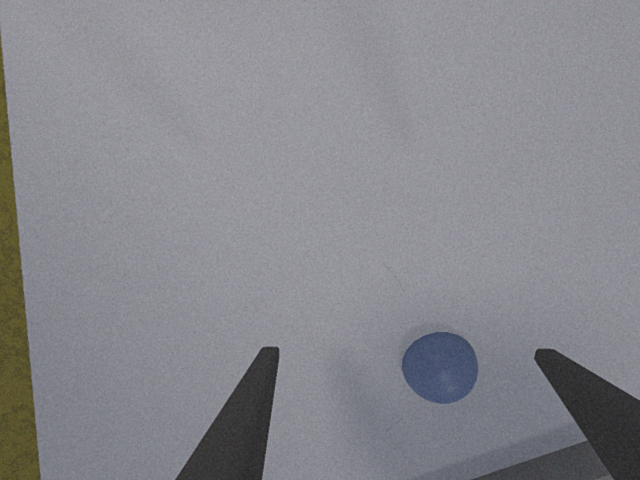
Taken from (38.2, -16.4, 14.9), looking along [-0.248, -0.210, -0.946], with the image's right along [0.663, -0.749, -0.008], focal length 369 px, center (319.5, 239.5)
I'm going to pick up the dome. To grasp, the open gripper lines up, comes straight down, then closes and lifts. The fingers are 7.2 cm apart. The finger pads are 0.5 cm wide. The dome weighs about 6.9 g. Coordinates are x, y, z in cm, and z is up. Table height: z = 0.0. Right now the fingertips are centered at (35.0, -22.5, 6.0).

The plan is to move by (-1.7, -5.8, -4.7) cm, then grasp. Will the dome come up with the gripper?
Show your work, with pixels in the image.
Open fingertips: (367, 385) and (528, 386)
Their height above the table: 1.3 cm
Way in: clear.
The fingers overlap it by 0.4 cm from their tips.
They meet a corner or a slope.
That's too steep for friction to hold.
Answer: No

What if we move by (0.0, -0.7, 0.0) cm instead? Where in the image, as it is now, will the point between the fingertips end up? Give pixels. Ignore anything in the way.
(425, 368)
